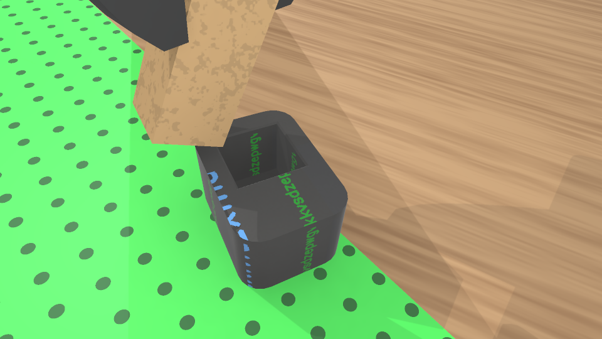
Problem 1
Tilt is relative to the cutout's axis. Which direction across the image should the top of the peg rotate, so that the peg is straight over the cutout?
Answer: Left

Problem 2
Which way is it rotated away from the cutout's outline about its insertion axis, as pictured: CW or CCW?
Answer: CCW

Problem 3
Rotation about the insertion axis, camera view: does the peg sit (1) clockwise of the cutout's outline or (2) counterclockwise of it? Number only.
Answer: 2

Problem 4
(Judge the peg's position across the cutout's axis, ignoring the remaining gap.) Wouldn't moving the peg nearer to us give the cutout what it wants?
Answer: Yes

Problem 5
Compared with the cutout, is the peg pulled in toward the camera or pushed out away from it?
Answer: Pushed out

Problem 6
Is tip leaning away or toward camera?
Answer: toward

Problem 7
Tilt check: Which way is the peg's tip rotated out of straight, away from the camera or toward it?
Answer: The tip is rotated 10° toward the camera.

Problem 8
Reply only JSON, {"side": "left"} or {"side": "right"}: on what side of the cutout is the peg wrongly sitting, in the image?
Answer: {"side": "left"}

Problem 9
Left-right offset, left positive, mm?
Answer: 23.4 mm
